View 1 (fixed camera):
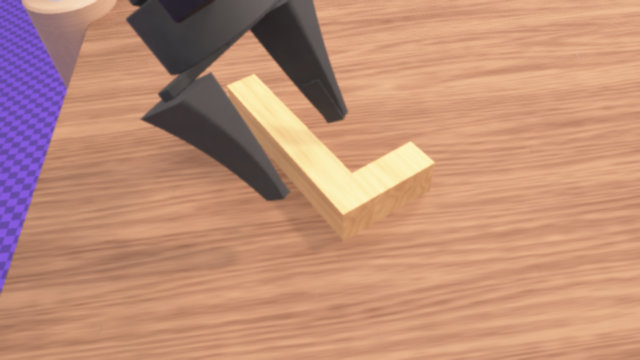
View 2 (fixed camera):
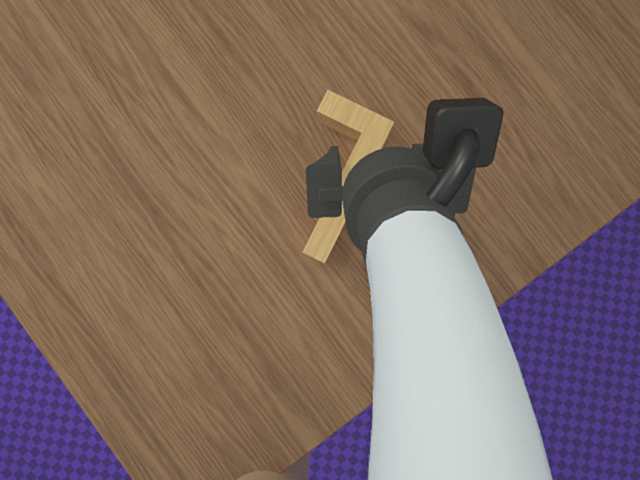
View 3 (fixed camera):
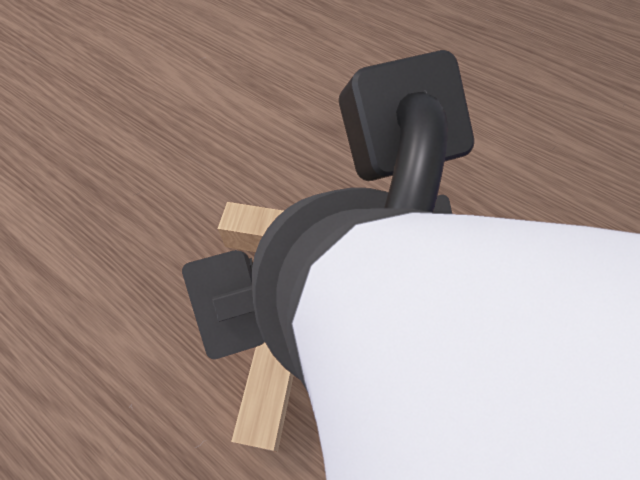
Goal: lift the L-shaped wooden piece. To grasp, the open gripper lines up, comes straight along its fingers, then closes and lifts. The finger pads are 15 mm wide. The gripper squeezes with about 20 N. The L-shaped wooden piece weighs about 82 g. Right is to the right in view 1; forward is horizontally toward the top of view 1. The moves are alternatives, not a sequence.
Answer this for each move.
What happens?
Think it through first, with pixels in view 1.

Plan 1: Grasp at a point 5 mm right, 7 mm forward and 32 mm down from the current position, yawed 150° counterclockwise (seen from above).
Open fingertips: (276, 201) and (362, 158)
Their height above the table: 12 mm
Way in: a finger hits the L-shaped wooden piece at (381, 159).
Answer: A finger hits the L-shaped wooden piece on the way in.

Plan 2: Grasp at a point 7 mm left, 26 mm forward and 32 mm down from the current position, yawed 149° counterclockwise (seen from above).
Open fingertips: (260, 180) and (344, 141)
Their height above the table: 11 mm
Way in: clear.
The fingers overlap it by 26 mm from their tips.
Width at the pads: 24 mm
Once gripped, the pads press on it head-on.
Weight: about 82 g
Center of mass: (316, 156)
The pads can hold that.
Answer: It's held firmly, and lifts cleanly.

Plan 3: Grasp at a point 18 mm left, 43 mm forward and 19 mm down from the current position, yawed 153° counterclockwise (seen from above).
Open fingertips: (246, 152) and (327, 111)
Their height above the table: 24 mm
Way in: clear.
The fingers overlap it by 10 mm from their tips.
Width at the pads: 23 mm
Once gripped, the pads press on it head-on.
Weight: about 82 g
Center of mass: (316, 156)
The pads can hold that.
Answer: It's held firmly, and lifts cleanly.

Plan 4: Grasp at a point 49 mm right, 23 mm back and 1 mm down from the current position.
Open fingertips: (368, 222) and (413, 144)
Their height above the table: 42 mm
Way in: clear.
Between the pads: nothing. They close 12 mm short of it.
Answer: The fingers miss it, and close on air.

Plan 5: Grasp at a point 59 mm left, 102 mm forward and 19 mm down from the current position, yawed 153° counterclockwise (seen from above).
Open fingertips: (199, 98) and (276, 65)
Their height above the table: 24 mm
Way in: clear.
The fingers overlap it by 10 mm from their tips.
Width at the pads: 23 mm
Once gripped, the pads press on it head-on.
Weight: about 82 g
Center of mass: (316, 156)
The pads can hold that.
Answer: It's held firmly, and lifts cleanly.

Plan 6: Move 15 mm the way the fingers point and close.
Open fingertips: (296, 211) and (347, 139)
Their height above the table: 31 mm
Way in: clear.
The fingers overlap it by 2 mm from their tips.
They meet a corner or a slope.
That's too steep for friction to hold.
Answer: It slips out of the fingers as they lift.

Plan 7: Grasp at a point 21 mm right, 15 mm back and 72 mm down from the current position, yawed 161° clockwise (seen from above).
Open fingertips: (338, 282) and (350, 203)
Their height above the table: -29 mm
Way in: a finger hits the L-shaped wooden piece at (424, 154).
Answer: A finger hits the L-shaped wooden piece on the way in.
